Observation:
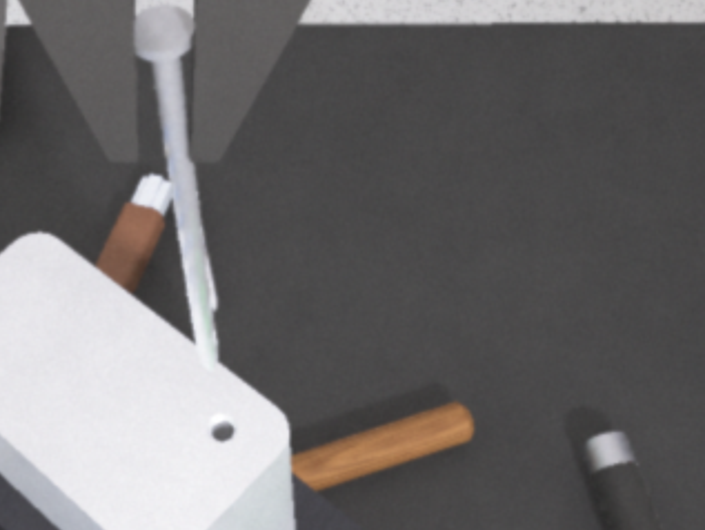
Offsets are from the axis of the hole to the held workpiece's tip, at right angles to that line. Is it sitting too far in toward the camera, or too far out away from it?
Too far in toward the camera
